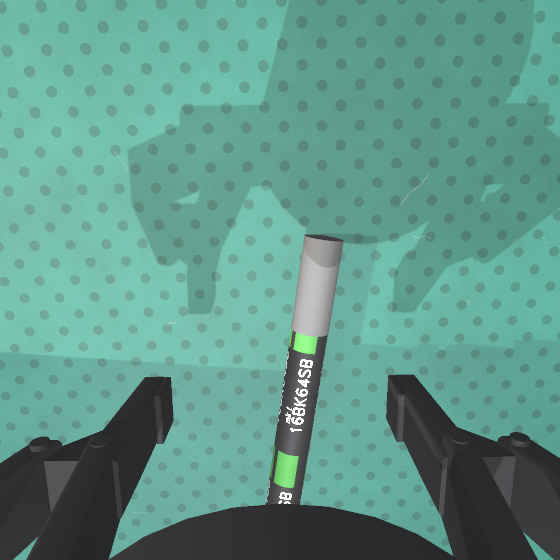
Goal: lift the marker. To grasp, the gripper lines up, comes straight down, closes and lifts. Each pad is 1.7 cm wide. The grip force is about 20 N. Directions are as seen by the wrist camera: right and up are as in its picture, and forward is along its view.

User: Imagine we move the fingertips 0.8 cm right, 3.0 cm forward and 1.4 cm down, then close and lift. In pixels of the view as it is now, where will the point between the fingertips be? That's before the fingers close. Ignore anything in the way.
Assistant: [299, 411]

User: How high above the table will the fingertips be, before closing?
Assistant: 2.1 cm

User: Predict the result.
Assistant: The fingers miss it, and close on air.
